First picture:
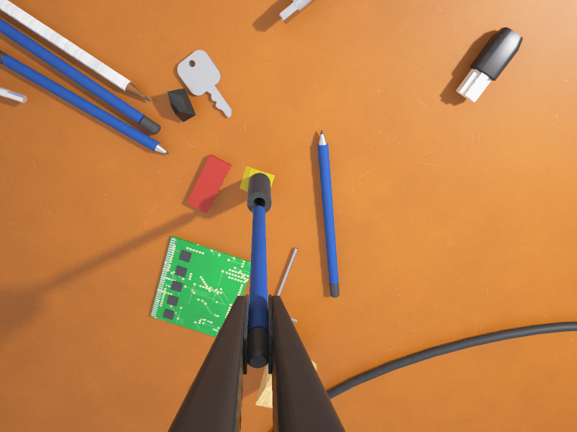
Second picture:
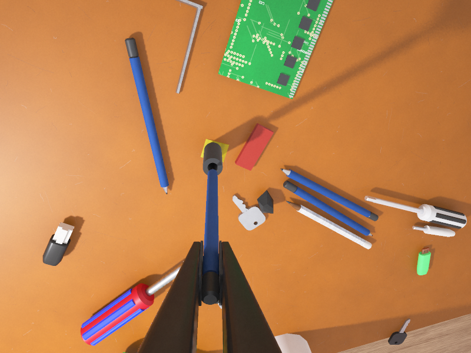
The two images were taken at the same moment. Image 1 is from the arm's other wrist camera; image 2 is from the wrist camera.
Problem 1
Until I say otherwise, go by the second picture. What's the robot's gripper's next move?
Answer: It's lined up and straight, so slide it straight in.
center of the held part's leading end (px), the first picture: (259, 205)
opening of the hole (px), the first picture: (259, 203)
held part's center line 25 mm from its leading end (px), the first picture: (259, 223)
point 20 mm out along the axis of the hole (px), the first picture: (259, 217)
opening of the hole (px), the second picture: (212, 167)
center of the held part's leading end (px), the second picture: (212, 168)
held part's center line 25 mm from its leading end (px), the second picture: (212, 183)
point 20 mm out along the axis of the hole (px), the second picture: (212, 178)
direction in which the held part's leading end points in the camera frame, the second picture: [-0.06, -0.42, 0.91]
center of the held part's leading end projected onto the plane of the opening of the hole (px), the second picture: (212, 167)
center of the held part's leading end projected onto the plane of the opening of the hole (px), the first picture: (259, 203)
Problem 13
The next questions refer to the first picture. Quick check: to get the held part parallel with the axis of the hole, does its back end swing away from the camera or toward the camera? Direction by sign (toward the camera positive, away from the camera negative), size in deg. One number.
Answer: -0.3
